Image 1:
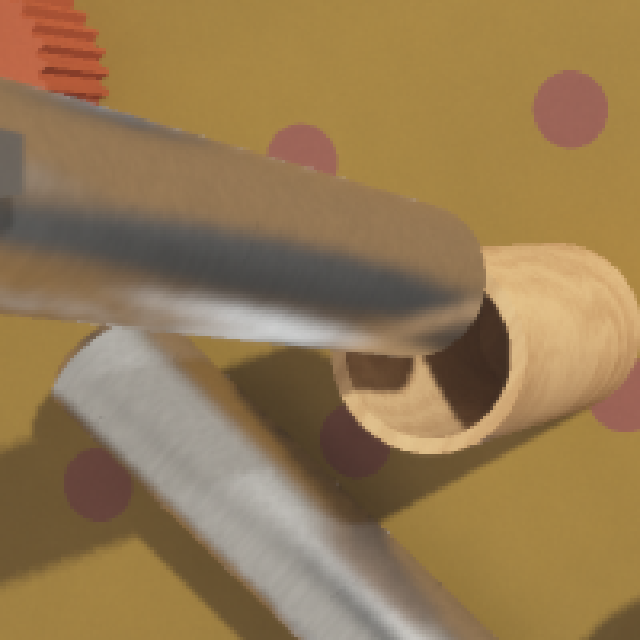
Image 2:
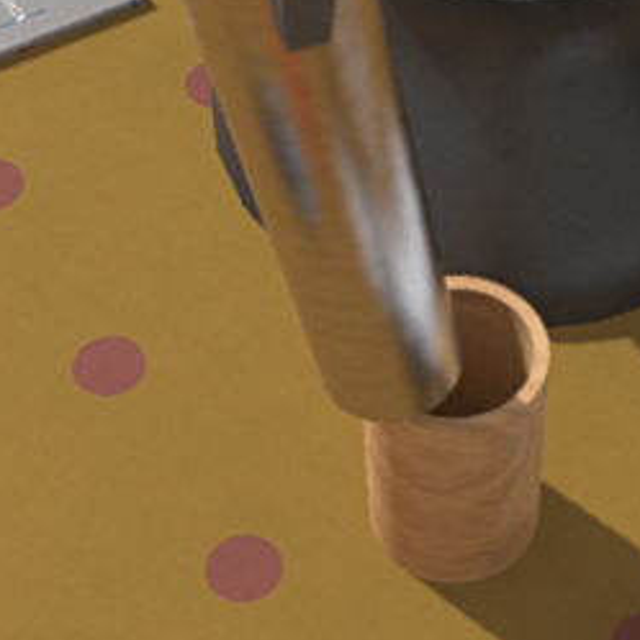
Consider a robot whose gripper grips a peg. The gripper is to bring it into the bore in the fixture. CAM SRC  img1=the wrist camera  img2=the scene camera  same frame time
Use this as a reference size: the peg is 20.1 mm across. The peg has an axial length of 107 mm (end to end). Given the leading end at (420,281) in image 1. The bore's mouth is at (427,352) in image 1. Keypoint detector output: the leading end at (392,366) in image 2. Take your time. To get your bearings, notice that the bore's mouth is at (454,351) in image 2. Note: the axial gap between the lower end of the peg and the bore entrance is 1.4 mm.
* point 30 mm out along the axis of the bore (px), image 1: (303,375)
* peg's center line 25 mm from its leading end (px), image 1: (311,259)
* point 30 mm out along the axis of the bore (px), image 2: (455,219)
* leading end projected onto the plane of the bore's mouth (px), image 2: (393,372)
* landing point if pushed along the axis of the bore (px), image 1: (425,281)
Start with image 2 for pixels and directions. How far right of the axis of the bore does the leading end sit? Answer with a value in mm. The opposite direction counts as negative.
-8.8
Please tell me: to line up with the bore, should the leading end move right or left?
right
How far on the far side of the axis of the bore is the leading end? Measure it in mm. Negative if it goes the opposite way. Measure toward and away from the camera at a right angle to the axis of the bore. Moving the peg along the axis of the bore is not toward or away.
-3.4
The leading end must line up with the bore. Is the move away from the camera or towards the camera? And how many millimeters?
3.4 mm away
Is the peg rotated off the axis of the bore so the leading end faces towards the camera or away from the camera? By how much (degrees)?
5° away
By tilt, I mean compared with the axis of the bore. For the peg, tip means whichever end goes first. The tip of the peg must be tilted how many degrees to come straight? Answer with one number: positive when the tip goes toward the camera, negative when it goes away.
+5°
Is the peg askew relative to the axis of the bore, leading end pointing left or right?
right
